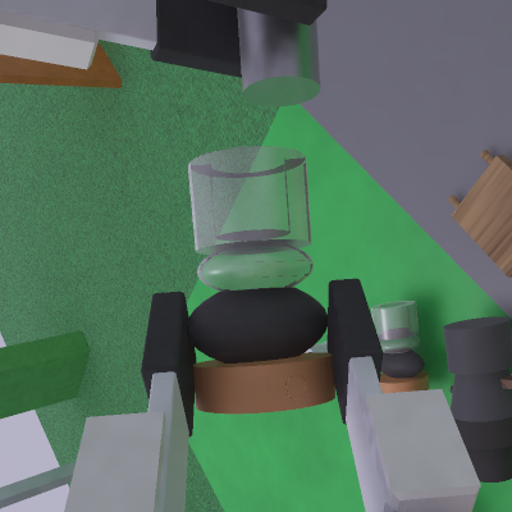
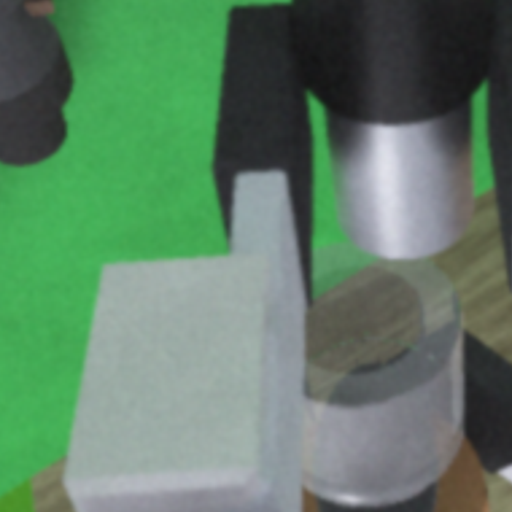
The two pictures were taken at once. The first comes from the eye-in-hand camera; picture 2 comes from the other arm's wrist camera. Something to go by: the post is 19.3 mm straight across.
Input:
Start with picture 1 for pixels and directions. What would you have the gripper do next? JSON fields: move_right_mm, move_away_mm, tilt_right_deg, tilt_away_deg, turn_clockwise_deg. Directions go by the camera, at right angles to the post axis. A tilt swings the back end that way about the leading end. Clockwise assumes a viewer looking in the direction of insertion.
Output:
{"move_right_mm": 9.9, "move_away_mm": -4.3, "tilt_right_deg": -1, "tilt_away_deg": 0, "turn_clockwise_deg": 0}
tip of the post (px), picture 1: [281, 92]
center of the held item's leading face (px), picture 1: [247, 163]
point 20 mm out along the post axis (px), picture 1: [286, 175]
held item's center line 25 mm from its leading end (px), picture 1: [255, 261]
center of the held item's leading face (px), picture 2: [356, 317]
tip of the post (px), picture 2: [405, 207]
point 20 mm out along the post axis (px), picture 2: [411, 296]
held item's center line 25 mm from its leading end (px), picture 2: [368, 412]
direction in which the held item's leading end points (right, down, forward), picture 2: [-0.02, -0.67, -0.74]
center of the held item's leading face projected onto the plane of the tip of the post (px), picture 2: [348, 249]
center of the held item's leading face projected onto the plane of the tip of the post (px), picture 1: [243, 101]
